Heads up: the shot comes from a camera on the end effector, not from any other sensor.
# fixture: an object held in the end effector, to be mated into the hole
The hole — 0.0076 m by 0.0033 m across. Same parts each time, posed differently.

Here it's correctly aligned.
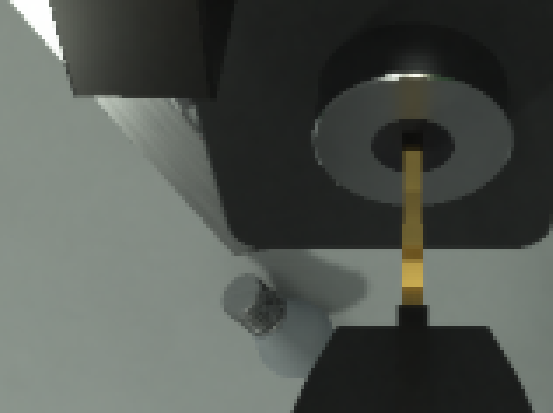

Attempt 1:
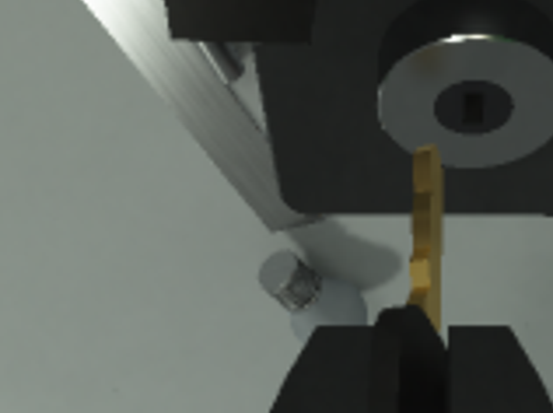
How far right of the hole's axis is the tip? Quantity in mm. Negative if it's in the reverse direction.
-7.4
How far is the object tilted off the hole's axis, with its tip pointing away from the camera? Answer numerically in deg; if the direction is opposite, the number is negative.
0
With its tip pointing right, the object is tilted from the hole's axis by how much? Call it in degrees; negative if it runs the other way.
2
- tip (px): [428, 149]
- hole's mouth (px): [473, 108]
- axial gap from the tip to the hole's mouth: 8.8 mm

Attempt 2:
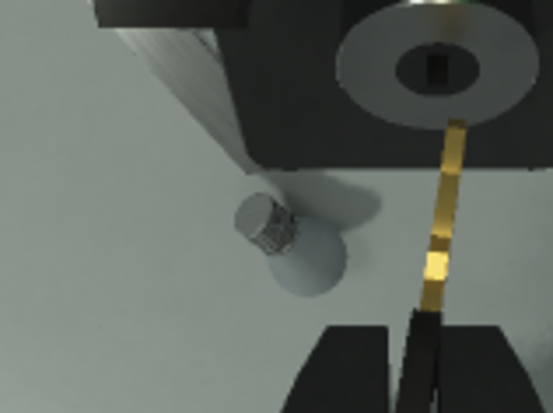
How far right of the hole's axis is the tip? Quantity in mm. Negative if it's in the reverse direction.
2.9
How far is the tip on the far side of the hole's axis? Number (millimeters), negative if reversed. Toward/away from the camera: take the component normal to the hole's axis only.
1.6
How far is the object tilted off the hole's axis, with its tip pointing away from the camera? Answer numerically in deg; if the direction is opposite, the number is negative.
-5
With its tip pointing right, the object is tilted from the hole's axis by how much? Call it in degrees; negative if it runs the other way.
9
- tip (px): [458, 122]
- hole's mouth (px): [437, 70]
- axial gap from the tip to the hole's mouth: 9.0 mm

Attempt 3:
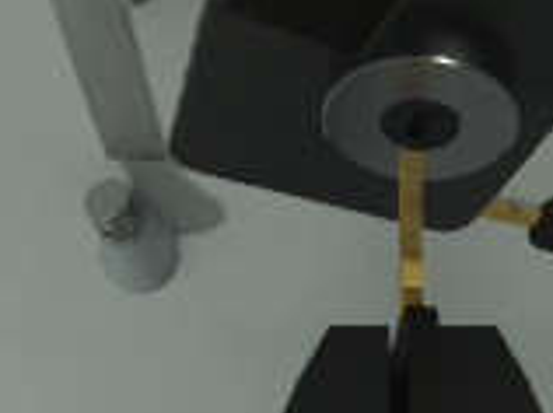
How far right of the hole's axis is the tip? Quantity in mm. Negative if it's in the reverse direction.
-1.3
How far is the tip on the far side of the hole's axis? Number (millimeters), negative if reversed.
-0.5
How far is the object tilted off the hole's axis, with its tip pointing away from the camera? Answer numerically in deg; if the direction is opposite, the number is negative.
3
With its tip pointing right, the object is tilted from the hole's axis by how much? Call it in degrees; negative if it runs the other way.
-2
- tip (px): [410, 149]
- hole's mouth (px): [420, 125]
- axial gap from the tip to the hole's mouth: 5.4 mm

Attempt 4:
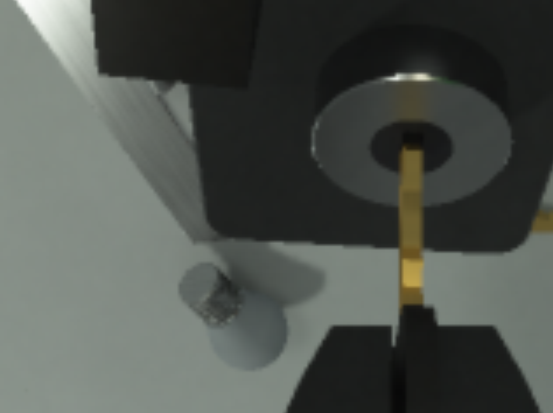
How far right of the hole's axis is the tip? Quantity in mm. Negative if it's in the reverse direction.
-0.1
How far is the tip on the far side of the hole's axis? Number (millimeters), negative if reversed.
0.0
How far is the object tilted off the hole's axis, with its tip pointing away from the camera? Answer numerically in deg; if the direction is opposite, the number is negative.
0
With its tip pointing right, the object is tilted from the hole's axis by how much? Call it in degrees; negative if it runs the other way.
0
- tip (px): [410, 148]
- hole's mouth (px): [411, 148]
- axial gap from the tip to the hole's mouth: 0.2 mm

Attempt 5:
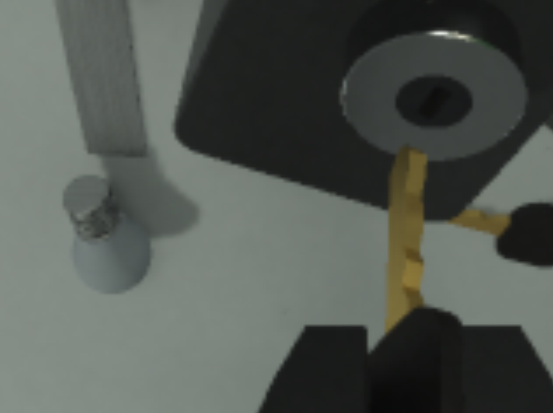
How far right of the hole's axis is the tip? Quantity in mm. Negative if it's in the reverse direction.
-4.1
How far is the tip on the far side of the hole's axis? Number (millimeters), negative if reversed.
-3.6
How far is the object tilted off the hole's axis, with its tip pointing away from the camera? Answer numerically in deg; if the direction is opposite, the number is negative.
0
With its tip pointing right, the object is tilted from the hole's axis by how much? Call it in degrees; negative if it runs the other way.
0
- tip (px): [408, 150]
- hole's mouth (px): [434, 102]
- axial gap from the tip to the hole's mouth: 13.8 mm

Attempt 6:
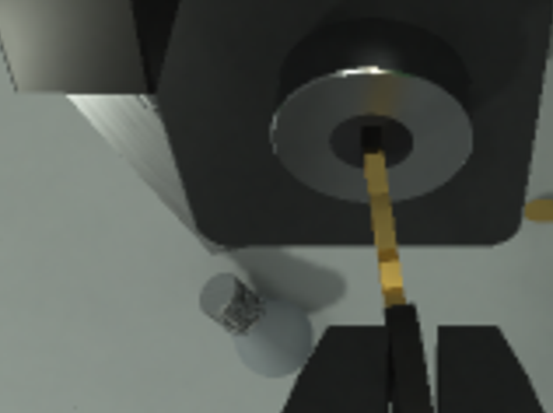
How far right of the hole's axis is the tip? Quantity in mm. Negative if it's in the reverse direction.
0.2
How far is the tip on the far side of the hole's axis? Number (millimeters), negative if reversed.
1.9
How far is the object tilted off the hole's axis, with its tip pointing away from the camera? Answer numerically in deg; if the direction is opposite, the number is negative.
1
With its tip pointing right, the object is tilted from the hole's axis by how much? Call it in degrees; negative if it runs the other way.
-8
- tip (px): [372, 152]
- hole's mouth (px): [371, 142]
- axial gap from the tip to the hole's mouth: 0.3 mm

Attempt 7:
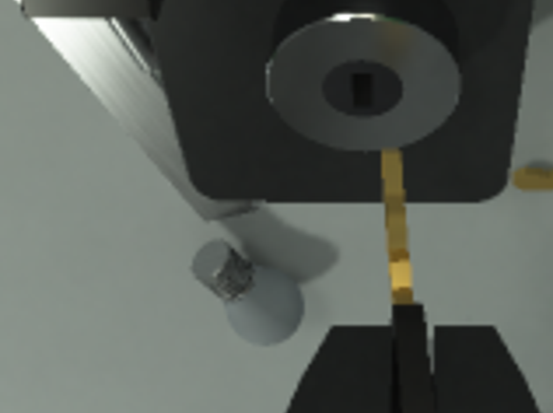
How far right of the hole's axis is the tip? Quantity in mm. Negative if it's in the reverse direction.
4.7
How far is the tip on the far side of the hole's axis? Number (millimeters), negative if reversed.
4.0
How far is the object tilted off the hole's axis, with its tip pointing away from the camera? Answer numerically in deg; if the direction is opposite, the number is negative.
1
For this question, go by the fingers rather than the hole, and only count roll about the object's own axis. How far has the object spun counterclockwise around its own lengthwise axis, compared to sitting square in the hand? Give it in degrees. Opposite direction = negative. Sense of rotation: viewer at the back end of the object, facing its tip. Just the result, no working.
-2
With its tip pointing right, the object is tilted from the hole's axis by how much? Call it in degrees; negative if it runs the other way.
-4
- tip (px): [390, 153]
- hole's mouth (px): [362, 89]
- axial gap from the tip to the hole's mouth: 9.9 mm
